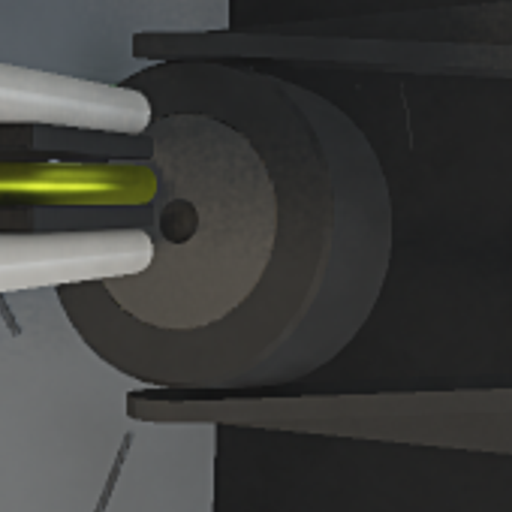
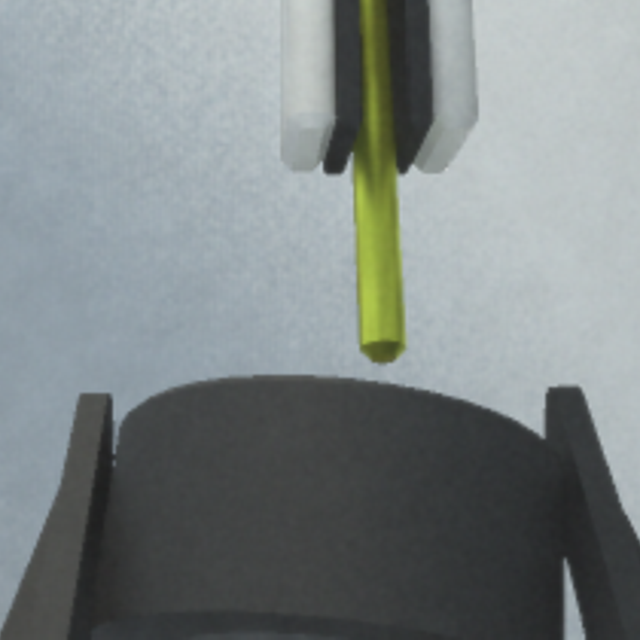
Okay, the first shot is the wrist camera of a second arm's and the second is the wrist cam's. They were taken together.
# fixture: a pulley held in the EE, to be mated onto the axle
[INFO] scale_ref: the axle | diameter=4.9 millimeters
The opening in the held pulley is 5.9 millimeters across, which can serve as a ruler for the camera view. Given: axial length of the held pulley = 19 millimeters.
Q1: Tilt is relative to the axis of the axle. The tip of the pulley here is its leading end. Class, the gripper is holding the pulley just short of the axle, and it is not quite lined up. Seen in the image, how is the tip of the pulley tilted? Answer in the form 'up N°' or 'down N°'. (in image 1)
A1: up 6°

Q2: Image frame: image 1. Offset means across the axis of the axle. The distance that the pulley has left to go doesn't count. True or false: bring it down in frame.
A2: False

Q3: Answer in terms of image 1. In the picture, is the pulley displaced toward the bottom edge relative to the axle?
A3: Yes

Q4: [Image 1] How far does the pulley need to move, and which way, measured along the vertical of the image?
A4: 4.6 mm toward the top
